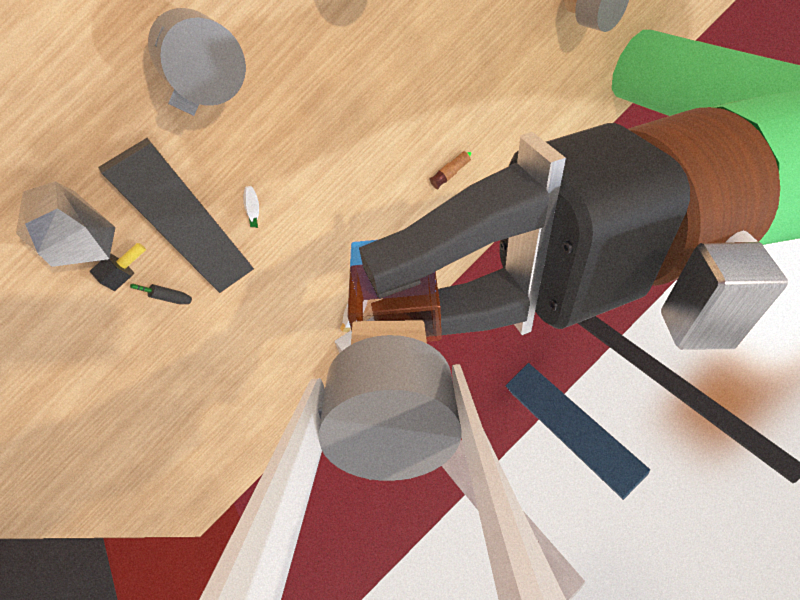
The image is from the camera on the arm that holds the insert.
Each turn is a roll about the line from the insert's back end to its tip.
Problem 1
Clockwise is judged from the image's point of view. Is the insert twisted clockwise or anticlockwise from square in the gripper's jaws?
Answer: Clockwise
